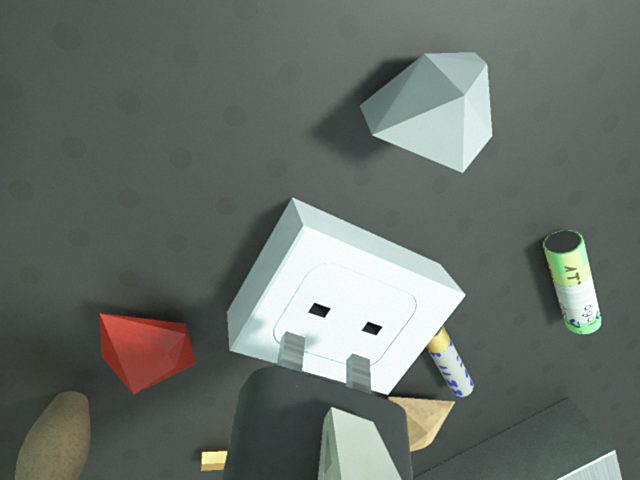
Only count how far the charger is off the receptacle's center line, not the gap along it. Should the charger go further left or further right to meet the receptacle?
right
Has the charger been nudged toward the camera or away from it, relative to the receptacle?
Toward it
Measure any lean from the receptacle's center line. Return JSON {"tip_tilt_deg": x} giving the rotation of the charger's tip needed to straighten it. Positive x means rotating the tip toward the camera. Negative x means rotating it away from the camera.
{"tip_tilt_deg": -7}
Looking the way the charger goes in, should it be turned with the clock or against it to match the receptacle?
With it
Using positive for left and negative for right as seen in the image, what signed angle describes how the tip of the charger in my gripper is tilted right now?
-17°
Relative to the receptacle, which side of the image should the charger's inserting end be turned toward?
Left
